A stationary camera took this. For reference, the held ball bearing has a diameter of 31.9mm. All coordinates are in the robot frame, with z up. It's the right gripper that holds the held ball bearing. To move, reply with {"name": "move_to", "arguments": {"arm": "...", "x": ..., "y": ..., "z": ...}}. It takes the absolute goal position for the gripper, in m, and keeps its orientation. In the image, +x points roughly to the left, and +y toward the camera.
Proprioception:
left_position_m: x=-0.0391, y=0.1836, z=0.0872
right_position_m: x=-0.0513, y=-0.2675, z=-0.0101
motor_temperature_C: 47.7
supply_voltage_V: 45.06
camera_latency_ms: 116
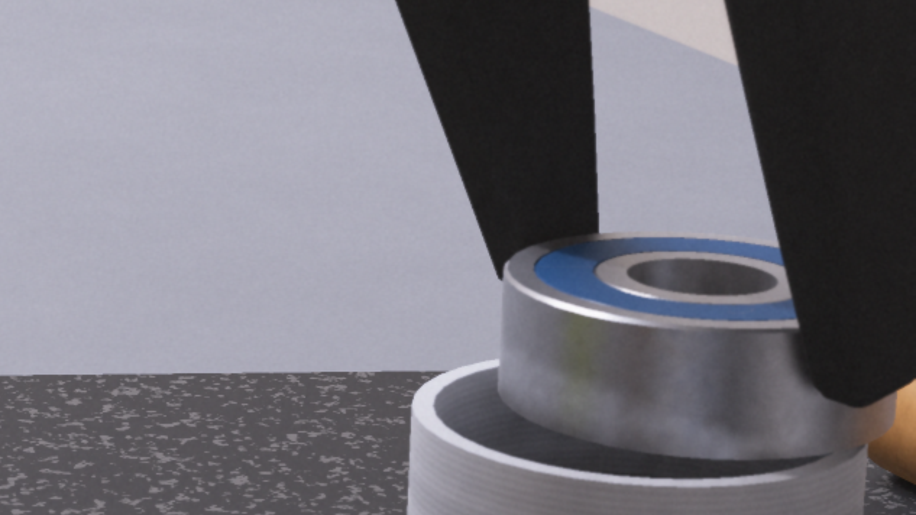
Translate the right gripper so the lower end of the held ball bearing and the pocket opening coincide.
{"name": "move_to", "arguments": {"arm": "right", "x": -0.0464, "y": -0.2635, "z": -0.0104}}
